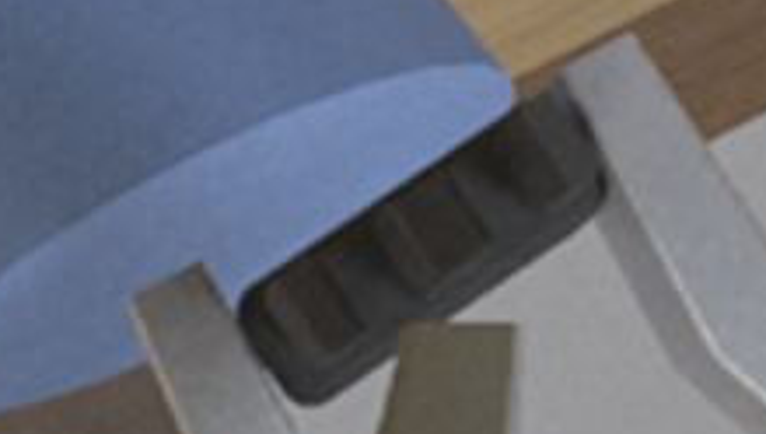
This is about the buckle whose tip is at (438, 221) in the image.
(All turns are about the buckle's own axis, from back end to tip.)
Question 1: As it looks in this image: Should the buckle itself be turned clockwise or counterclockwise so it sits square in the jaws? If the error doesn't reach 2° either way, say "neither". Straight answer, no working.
Clockwise
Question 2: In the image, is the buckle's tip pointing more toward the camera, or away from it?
Toward
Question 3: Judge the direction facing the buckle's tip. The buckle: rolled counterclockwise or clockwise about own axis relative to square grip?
Counterclockwise
